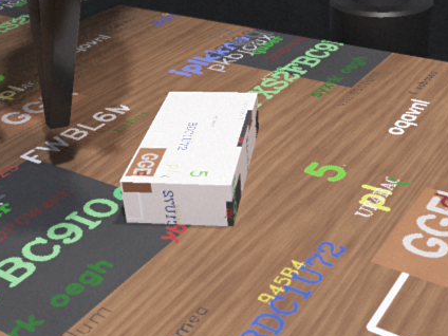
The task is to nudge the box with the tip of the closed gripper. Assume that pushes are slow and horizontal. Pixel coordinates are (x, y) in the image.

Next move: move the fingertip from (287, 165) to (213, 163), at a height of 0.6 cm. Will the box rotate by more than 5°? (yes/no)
no
